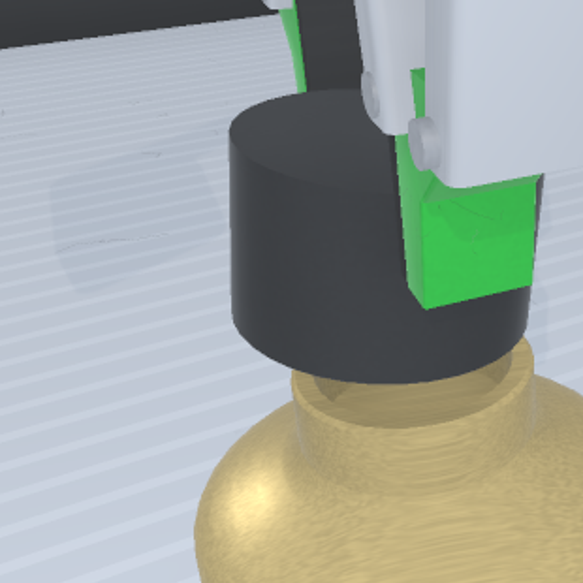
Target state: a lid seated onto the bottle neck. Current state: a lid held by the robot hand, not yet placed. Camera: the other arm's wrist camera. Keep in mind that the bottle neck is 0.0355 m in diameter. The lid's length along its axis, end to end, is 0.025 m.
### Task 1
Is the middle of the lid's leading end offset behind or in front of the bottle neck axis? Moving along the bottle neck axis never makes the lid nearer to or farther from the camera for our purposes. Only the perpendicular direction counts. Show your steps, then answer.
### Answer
Leading end at (383, 308), bottle neck at (414, 359)
Gap along the axis ≈ 12.5 mm
Pushed straight on, it lands at (391, 384)
Its miss has a component of 22.2 px toward the viewer
Scale that way ≈ 3.73 px/mm
Offset = 22.2 / 3.73 = 6.0 mm
So: in front
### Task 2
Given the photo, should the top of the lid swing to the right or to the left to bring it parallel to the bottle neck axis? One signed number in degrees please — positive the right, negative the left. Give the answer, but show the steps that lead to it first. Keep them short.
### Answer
Leading end at (383, 308)
10 mm back along its center line: (387, 242)
If it were straight, that would be at (377, 242)
The difference has a component of 9.9 px to the right
At about 7.68 px/mm, that's 9.9 / 7.68 = 1.3 mm
Its top leans asin(1.3 / 10) = 7° that way, so its leading end points to the left
So: -7
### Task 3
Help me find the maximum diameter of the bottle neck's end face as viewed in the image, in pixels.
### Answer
234 px
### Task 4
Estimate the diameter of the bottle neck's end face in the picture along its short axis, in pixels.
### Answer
123 px
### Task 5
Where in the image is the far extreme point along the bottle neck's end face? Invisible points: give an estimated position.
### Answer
(407, 304)
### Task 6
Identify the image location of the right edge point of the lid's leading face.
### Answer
(525, 310)
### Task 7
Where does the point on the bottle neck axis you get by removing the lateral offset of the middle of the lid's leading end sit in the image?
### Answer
(407, 285)
